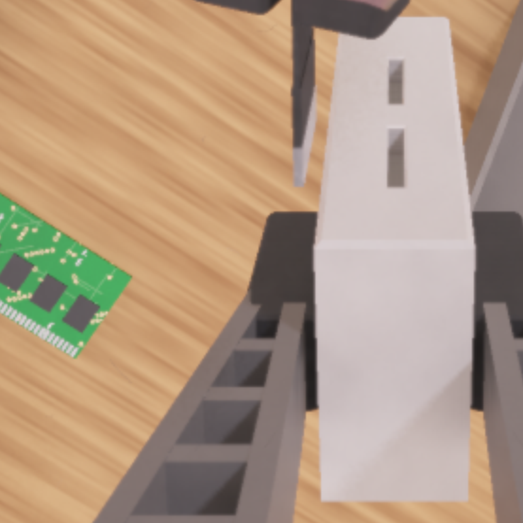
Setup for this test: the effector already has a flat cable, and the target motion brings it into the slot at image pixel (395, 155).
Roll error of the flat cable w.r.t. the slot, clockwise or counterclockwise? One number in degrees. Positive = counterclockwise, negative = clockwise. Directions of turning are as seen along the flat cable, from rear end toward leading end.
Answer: -1.3

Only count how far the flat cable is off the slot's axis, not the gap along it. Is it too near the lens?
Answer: Yes

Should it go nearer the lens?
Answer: No

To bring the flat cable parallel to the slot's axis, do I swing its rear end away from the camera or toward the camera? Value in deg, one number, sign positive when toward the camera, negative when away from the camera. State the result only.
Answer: -0.6

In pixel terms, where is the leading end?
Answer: (305, 150)

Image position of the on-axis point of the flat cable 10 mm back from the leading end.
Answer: (303, 56)

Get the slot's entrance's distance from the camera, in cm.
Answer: 14.8 cm

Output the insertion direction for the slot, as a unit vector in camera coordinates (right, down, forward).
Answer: [0.00, 0.93, 0.37]

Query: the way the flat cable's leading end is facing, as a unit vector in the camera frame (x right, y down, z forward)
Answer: [-0.01, 0.92, 0.38]

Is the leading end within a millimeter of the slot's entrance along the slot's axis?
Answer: no

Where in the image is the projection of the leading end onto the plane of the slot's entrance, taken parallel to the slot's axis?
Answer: (309, 263)
